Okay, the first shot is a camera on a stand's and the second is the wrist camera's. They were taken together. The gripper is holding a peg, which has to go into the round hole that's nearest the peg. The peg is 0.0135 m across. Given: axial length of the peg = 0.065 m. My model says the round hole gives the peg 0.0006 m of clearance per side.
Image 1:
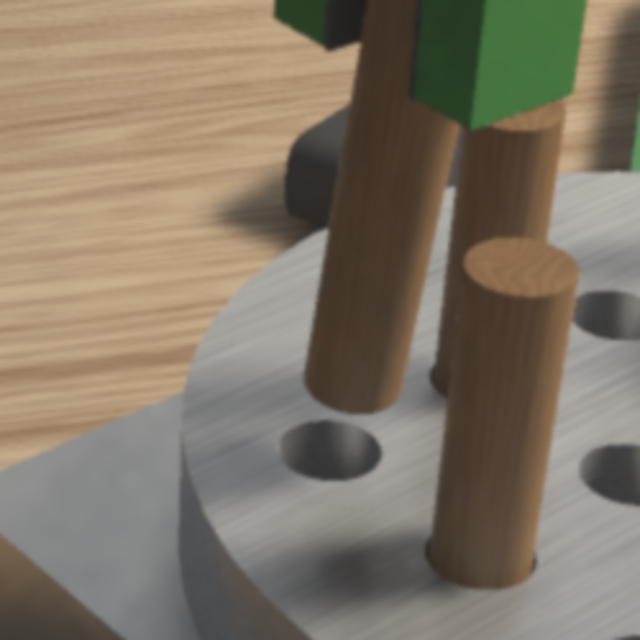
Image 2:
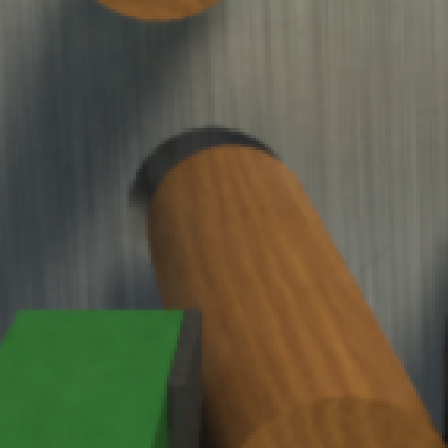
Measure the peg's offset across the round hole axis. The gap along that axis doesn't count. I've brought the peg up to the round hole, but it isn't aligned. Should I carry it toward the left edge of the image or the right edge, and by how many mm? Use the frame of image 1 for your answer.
The left edge, 2 mm
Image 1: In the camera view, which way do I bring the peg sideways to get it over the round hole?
To the left
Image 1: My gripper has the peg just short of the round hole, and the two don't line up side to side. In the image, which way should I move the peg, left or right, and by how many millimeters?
Left, 2 mm
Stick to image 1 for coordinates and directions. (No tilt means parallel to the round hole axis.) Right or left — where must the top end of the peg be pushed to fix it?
It must be pushed to the left.
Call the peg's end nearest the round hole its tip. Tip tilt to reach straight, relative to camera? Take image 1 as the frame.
6° toward the camera.
